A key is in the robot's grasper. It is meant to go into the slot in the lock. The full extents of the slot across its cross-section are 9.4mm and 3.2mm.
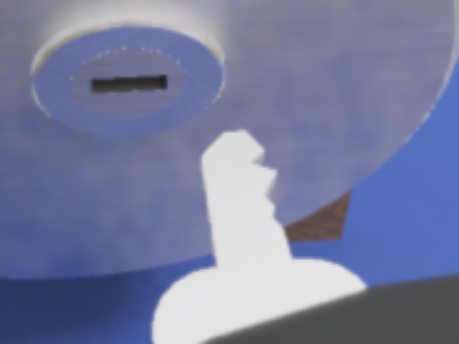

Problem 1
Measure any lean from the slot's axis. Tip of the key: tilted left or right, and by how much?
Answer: Left by 3°
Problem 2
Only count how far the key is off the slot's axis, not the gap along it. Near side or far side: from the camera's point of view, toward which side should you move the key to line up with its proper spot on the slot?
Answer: Far side
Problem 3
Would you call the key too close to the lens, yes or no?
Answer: Yes
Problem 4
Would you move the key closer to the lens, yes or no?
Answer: No
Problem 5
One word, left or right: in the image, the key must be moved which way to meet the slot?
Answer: left
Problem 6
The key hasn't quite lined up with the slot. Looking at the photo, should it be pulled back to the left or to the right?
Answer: It should be pulled back to the left.
